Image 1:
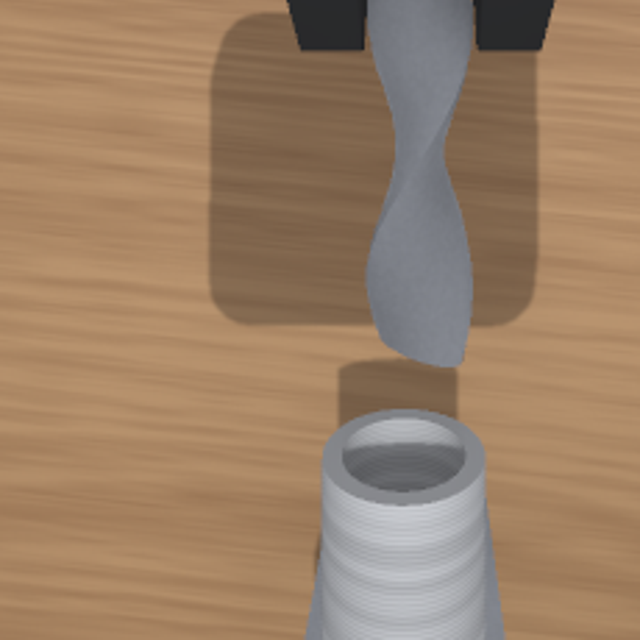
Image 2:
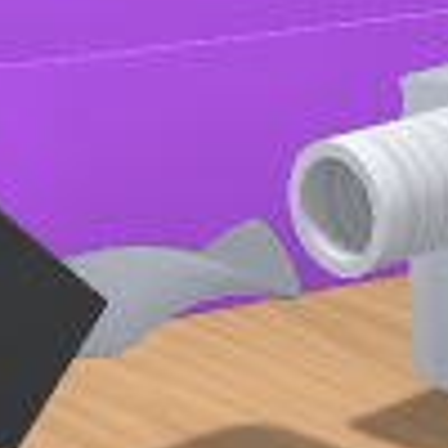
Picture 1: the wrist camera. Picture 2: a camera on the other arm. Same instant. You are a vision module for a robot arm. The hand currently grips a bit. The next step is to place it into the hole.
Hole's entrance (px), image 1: [403, 452]
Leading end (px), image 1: [419, 346]
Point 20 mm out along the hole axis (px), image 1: [403, 268]
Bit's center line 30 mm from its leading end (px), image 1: [419, 89]
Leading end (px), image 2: [273, 259]
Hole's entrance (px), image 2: [336, 209]
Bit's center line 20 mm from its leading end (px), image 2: [145, 293]
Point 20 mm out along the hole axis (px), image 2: [214, 246]
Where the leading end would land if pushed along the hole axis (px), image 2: [328, 241]
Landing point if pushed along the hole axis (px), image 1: [419, 428]
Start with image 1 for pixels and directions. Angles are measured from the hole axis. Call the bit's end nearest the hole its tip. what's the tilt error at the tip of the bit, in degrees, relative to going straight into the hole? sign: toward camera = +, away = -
-2°
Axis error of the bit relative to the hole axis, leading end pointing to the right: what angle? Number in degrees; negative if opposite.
0
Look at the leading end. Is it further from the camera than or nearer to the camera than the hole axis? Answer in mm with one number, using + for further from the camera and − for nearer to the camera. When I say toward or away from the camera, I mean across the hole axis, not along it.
4.6
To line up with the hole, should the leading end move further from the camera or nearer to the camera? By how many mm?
Nearer, 4.6 mm
